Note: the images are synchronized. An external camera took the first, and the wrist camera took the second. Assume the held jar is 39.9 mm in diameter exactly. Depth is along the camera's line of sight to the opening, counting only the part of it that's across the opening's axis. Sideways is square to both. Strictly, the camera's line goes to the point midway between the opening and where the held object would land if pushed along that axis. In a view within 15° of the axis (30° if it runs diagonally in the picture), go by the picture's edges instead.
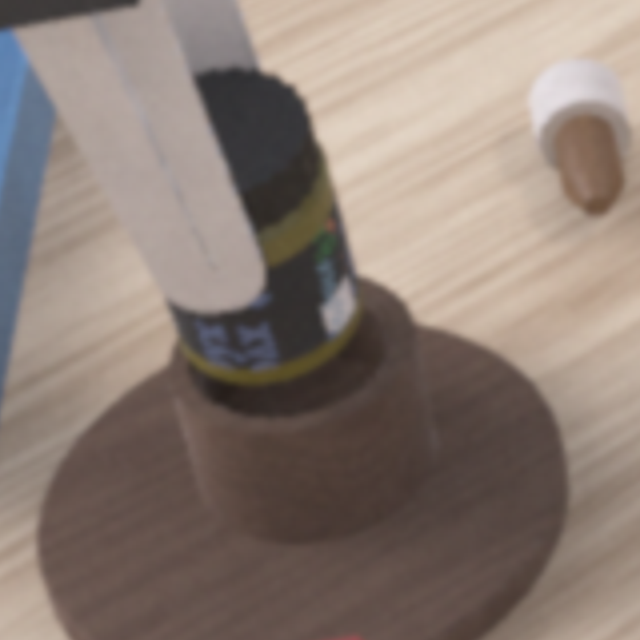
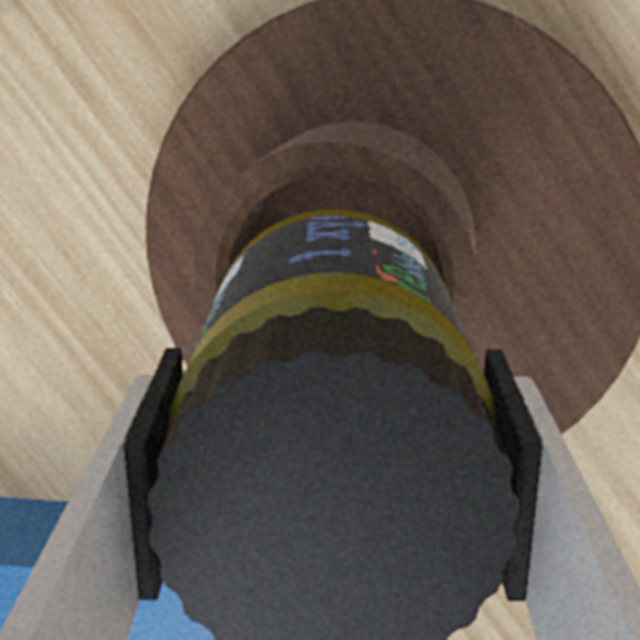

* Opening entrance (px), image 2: (332,285)
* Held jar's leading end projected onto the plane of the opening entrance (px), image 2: (341,297)
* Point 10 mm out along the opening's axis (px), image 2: (323,303)
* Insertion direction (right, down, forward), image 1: [0.09, 0.80, 0.60]
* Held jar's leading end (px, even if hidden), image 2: (333,318)
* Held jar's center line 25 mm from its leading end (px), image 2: (333,383)
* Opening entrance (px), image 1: (292,347)
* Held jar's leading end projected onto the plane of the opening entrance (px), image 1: (280,354)
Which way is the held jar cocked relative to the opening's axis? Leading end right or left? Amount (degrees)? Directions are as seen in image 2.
8° left
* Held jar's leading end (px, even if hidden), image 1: (271,317)
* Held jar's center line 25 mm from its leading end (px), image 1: (247,238)
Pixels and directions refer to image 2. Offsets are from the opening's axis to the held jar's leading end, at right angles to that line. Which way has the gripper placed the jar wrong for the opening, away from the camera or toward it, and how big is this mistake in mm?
Away from the camera, 2 mm.
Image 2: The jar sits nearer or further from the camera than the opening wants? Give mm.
Further, 2 mm.
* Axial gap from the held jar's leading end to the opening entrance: 11 mm
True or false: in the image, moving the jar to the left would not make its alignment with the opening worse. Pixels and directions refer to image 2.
True
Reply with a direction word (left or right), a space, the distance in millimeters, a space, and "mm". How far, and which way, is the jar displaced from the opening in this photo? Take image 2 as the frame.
right 3 mm
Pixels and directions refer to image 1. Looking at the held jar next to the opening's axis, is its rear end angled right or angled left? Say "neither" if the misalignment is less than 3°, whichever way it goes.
neither
